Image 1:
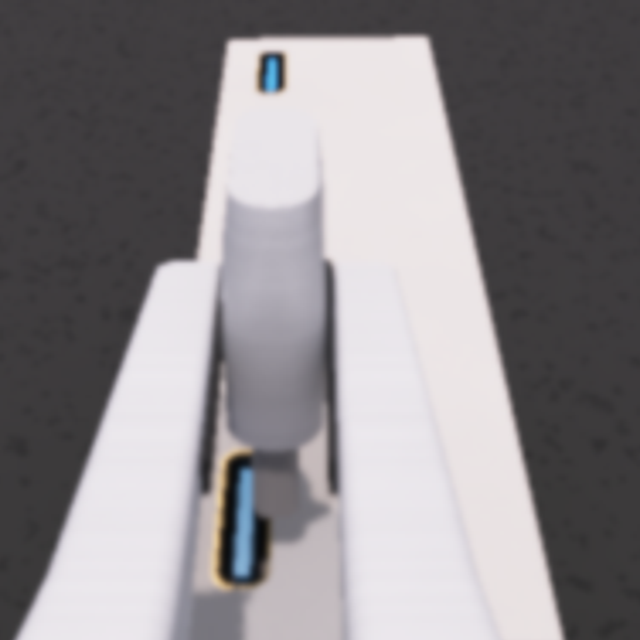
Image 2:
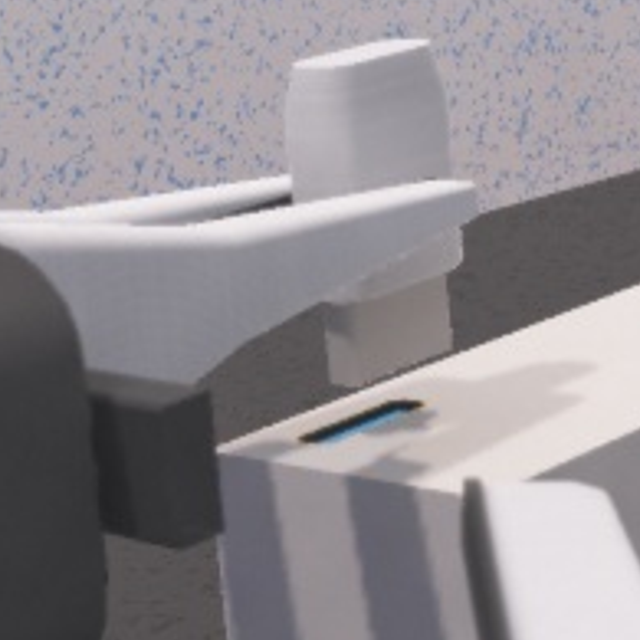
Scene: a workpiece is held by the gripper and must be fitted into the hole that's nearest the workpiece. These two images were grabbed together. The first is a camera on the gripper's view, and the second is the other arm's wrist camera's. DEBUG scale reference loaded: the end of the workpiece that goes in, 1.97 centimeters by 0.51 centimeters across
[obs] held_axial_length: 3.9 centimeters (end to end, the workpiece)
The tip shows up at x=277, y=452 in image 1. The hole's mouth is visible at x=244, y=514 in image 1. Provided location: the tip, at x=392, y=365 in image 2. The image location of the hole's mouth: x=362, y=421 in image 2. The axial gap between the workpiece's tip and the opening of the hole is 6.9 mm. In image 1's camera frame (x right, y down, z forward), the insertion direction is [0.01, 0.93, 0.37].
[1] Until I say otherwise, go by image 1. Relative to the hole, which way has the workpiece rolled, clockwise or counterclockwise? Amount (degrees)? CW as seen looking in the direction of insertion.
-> 0 degrees
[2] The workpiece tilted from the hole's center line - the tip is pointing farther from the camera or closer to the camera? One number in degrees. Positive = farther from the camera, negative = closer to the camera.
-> 1
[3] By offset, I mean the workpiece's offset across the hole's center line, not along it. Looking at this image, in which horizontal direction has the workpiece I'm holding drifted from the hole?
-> To the right.
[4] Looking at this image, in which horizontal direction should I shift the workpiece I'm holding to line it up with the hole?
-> To the left.
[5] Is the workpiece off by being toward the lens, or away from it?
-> Away from the lens, 2.0 mm.
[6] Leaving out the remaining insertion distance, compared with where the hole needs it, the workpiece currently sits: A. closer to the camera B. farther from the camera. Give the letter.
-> B
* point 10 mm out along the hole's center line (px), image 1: x=241, y=444
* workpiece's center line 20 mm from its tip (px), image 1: x=276, y=306
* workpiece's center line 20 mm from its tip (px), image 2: x=376, y=205
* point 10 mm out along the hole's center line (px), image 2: x=354, y=342
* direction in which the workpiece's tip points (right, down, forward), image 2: [0.10, 0.99, 0.09]
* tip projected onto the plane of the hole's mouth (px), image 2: x=397, y=420
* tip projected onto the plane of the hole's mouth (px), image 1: x=278, y=499
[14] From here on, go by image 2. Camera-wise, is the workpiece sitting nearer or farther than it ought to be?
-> nearer
